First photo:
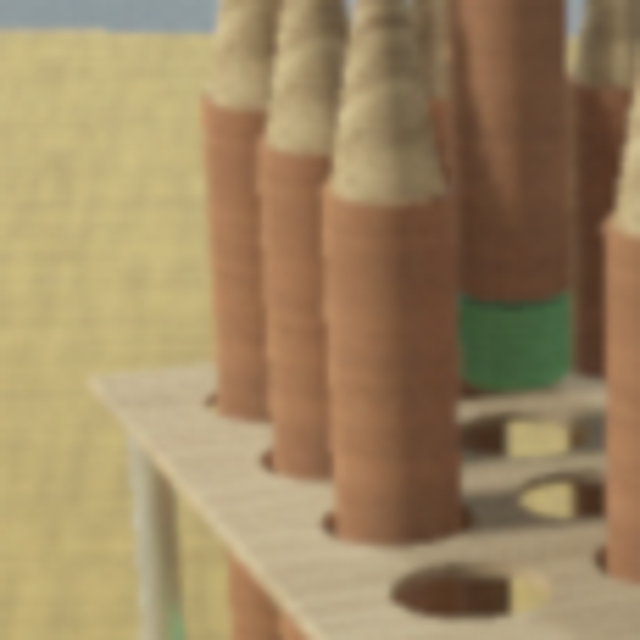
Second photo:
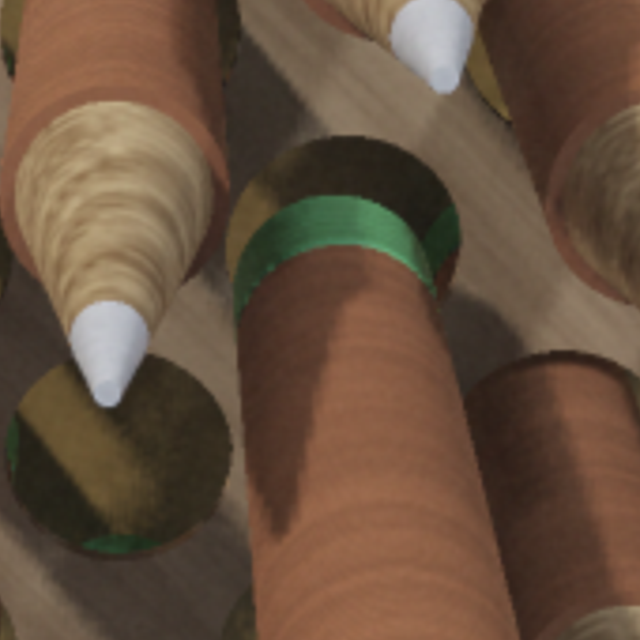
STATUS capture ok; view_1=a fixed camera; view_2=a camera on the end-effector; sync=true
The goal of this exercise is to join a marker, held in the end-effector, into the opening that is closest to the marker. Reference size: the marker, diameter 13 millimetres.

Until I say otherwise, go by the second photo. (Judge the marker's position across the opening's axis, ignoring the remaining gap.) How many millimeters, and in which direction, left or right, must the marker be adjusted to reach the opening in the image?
1.2 mm, right
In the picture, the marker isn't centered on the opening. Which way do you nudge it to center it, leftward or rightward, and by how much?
Rightward, 1.2 mm
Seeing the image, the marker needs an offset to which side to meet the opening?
The right
